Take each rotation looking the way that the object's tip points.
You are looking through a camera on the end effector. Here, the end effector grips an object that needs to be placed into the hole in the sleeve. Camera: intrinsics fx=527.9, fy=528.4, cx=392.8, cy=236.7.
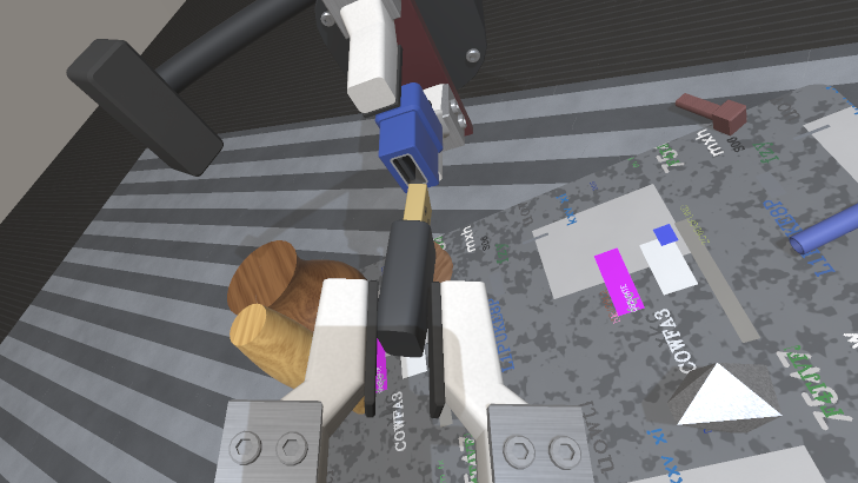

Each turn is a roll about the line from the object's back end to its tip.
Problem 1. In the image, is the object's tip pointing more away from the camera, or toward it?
away
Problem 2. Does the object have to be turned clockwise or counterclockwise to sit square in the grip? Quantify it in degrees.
clockwise, 11°
